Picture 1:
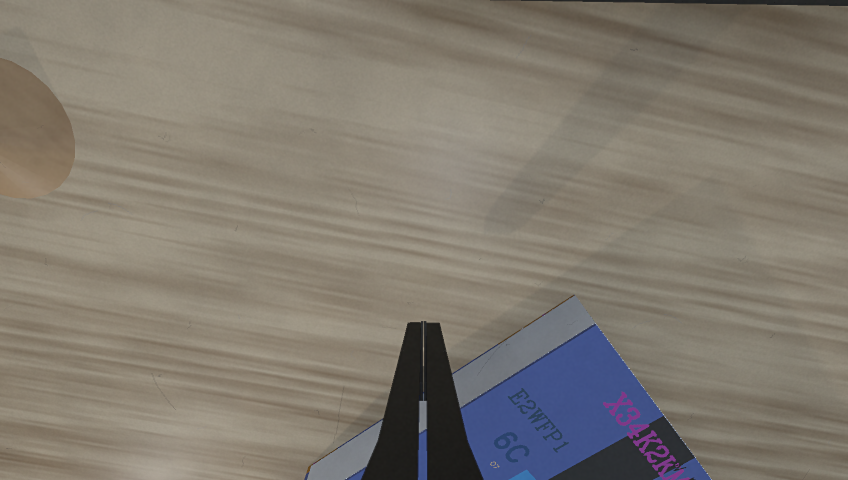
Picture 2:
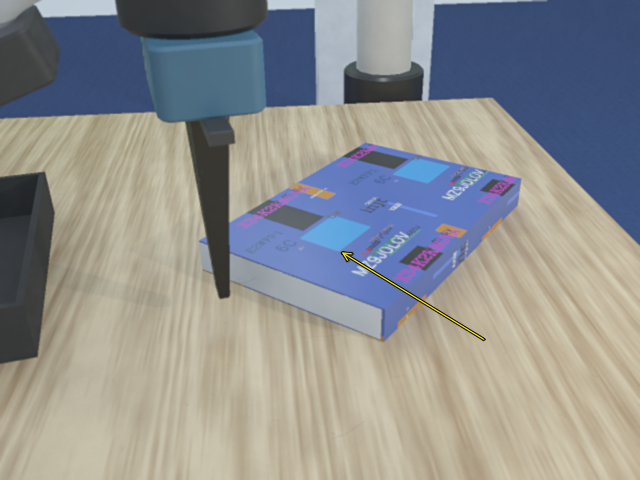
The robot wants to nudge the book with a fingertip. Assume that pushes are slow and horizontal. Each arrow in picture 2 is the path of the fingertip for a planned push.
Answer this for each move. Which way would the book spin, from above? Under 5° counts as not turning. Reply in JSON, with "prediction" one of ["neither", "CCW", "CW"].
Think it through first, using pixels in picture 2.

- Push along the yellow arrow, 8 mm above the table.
Center of mass: [372, 221]
Path: [484, 339] to [342, 253]
Looking along the push, its line passes 40 mm left of the center of mass.
Pushing on the left turns it clockwise.
Answer: {"prediction": "CW"}
